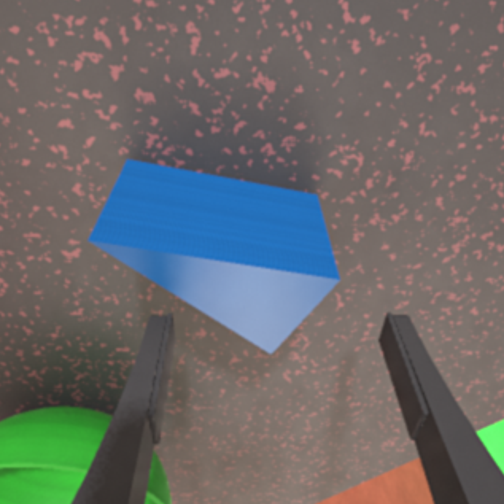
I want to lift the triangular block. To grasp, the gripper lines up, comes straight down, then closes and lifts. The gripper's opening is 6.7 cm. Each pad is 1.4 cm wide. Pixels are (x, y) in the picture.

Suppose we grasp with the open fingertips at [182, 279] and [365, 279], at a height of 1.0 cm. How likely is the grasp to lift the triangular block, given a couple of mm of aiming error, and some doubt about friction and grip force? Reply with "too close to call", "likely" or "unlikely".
too close to call
